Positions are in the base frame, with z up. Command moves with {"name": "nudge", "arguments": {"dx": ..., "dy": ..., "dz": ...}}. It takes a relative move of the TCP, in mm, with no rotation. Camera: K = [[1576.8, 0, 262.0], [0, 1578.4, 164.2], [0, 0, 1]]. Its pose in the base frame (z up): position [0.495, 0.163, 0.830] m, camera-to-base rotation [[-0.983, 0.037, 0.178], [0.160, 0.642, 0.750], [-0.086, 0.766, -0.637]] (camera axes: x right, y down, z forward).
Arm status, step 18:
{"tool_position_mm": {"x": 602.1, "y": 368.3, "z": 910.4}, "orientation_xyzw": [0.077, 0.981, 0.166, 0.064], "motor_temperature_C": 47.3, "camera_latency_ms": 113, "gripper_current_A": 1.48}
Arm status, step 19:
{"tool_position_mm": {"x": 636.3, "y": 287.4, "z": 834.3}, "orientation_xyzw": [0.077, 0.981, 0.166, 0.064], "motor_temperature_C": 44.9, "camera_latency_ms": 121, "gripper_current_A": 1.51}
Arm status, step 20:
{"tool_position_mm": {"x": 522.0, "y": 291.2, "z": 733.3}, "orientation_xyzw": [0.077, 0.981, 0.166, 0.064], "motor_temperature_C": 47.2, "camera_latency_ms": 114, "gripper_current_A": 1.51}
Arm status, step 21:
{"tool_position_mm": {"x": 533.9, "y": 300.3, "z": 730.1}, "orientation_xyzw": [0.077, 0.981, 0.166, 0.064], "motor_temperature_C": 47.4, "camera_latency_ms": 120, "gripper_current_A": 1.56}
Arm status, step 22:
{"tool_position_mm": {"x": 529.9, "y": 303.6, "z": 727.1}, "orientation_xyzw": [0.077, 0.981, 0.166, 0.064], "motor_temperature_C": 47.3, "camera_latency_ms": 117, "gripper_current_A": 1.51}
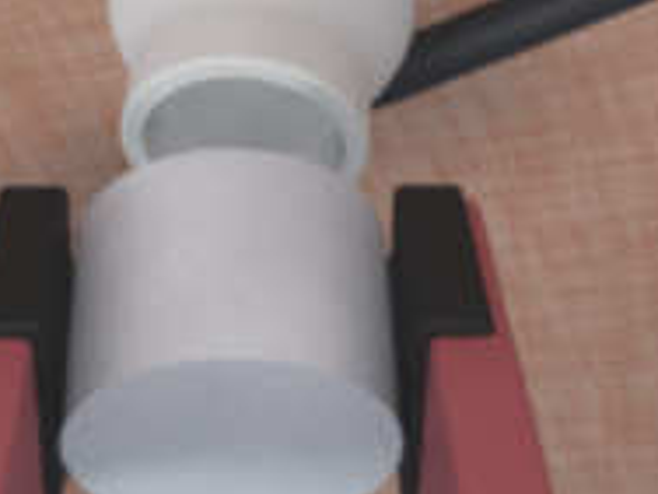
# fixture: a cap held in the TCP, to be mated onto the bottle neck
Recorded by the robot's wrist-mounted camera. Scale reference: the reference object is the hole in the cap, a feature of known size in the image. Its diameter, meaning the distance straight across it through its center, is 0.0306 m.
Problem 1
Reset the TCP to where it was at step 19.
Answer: {"name": "nudge", "arguments": {"dx": 106.4, "dy": -16.2, "dz": 107.2}}
